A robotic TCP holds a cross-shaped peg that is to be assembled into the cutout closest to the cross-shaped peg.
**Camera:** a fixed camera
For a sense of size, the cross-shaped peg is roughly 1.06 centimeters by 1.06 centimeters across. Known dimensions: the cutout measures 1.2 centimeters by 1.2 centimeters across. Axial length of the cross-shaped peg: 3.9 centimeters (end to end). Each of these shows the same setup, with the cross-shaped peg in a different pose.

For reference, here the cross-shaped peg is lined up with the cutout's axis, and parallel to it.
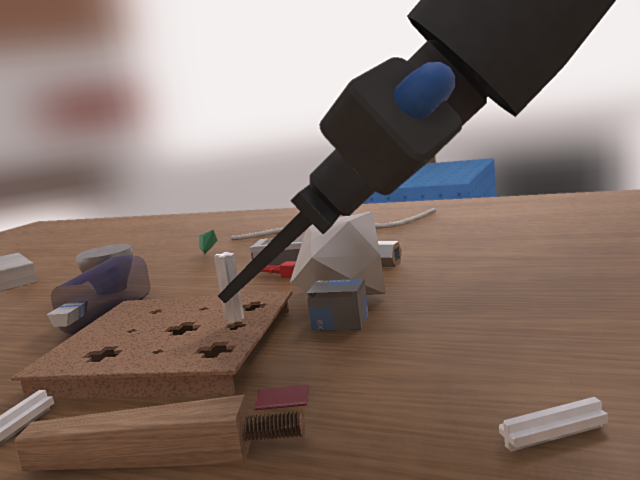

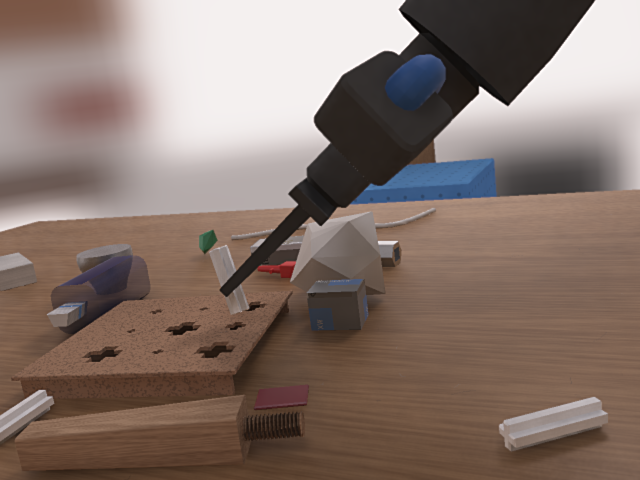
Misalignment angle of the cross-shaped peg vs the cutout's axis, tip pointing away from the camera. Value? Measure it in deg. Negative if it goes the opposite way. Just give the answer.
-16
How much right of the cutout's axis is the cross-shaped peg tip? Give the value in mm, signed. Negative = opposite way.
+4.0
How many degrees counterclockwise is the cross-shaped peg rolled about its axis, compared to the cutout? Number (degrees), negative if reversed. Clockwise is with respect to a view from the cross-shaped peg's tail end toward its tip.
+4
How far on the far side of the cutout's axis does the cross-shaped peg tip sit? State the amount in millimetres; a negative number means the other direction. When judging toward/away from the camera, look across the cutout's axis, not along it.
+1.9
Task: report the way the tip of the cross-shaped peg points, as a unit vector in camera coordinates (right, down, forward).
[0.34, 0.94, -0.04]

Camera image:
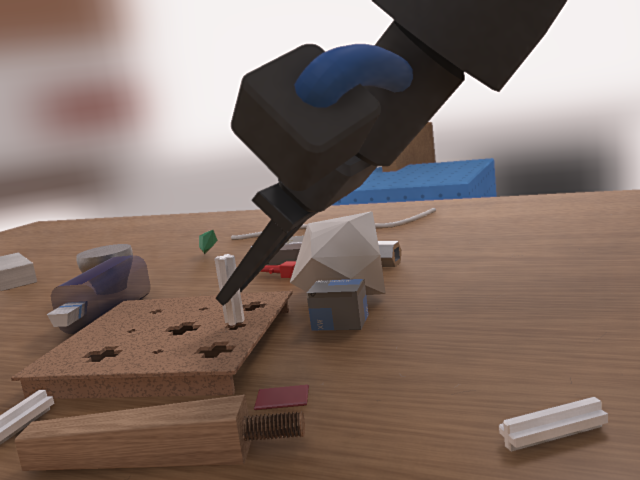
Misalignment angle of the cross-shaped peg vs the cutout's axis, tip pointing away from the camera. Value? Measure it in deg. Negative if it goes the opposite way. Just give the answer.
0
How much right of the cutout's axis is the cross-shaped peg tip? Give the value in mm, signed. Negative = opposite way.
+0.1
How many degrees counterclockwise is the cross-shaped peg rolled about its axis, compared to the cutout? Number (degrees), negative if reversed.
0
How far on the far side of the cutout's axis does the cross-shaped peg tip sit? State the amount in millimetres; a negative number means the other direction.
-0.5
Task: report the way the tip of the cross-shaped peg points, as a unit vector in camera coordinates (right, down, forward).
[0.13, 0.97, 0.21]

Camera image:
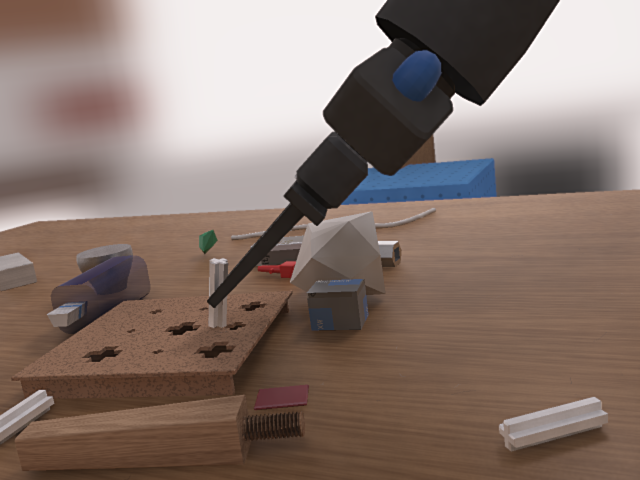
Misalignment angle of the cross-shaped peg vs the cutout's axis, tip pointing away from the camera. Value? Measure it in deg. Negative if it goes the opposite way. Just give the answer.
+5
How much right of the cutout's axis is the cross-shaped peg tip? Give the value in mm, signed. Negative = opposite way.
-10.2
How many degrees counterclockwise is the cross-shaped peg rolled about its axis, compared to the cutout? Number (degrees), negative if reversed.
-22
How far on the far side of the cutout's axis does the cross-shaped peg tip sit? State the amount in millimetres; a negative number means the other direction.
+3.9
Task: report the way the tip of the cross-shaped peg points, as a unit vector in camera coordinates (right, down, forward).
[-0.06, 0.96, 0.26]

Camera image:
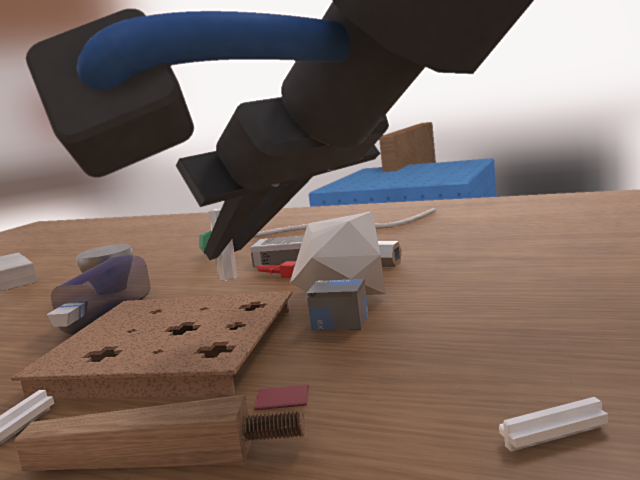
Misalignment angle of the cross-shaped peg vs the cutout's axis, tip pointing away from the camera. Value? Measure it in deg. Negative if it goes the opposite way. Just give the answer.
-6
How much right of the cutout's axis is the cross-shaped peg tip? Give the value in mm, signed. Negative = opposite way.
+0.1
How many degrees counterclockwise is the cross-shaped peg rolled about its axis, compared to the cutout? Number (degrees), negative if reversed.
-15
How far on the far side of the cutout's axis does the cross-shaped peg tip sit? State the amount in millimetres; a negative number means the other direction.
-4.5
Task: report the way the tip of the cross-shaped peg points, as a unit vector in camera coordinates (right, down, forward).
[0.13, 0.99, 0.10]

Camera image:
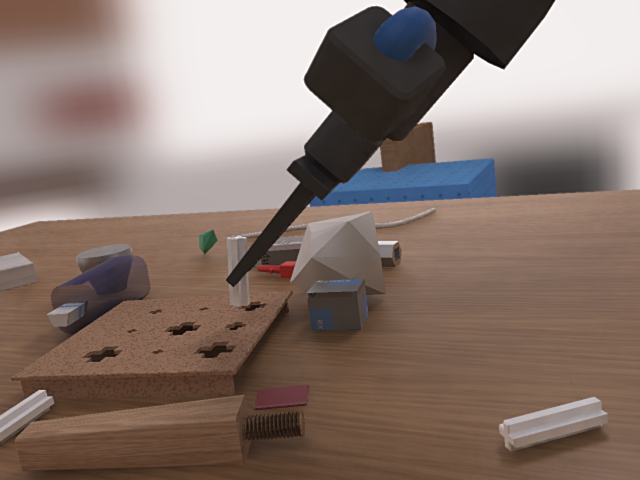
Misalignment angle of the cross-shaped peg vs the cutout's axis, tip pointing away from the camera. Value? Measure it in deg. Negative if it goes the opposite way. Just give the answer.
-6
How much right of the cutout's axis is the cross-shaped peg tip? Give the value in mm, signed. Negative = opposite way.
+4.2
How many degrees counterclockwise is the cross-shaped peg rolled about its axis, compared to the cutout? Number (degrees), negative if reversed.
0
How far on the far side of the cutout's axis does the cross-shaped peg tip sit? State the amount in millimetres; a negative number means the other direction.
0.0
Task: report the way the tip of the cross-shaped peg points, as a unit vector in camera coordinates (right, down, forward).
[0.04, 1.00, 0.09]
